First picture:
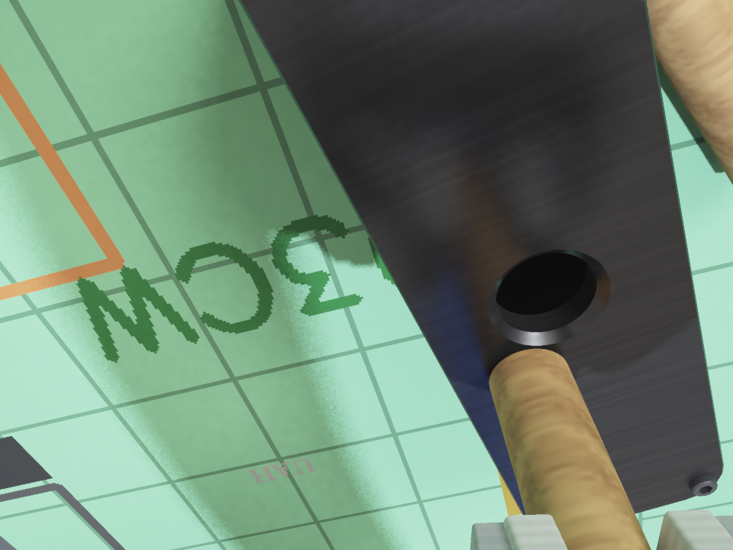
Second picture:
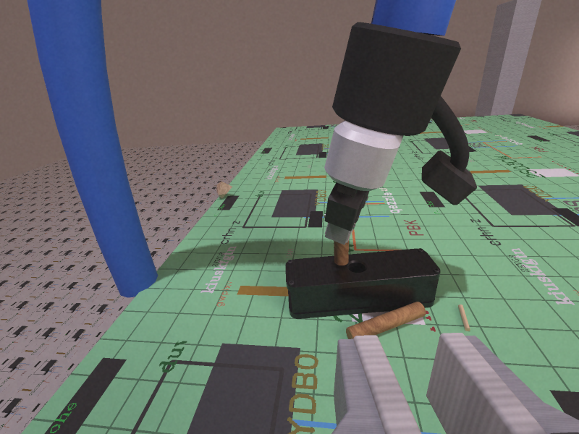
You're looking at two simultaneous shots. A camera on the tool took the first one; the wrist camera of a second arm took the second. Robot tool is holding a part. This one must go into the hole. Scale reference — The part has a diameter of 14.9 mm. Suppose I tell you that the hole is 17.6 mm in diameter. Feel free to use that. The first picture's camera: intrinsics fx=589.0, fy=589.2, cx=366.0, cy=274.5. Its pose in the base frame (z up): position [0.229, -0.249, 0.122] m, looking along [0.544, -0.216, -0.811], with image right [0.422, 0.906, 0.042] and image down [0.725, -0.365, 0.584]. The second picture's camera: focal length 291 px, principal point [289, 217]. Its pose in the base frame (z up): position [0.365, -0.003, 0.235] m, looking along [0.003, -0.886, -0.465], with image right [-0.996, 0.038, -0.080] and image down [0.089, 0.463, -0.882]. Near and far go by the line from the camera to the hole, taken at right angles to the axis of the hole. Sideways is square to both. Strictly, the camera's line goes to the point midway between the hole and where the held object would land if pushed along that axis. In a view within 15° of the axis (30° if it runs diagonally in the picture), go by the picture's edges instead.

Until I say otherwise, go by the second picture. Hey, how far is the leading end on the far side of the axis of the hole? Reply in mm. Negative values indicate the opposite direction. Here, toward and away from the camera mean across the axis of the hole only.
4.7

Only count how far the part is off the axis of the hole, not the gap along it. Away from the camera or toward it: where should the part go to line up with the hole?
Toward it

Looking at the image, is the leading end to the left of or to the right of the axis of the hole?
left

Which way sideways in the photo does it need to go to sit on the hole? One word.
right
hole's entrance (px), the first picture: [548, 300]
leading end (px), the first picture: [527, 374]
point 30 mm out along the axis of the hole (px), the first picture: [615, 441]
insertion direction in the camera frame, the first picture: [-0.04, -0.58, 0.81]
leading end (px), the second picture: [341, 261]
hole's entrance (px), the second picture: [356, 266]
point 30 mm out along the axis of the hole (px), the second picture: [357, 242]
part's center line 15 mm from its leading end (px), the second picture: [341, 250]
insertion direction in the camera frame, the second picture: [0.08, 0.88, 0.46]
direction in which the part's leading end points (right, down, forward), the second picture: [0.08, 0.88, 0.46]
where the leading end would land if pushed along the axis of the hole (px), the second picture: [341, 262]
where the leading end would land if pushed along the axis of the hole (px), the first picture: [526, 370]

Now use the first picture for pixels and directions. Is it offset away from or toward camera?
Away
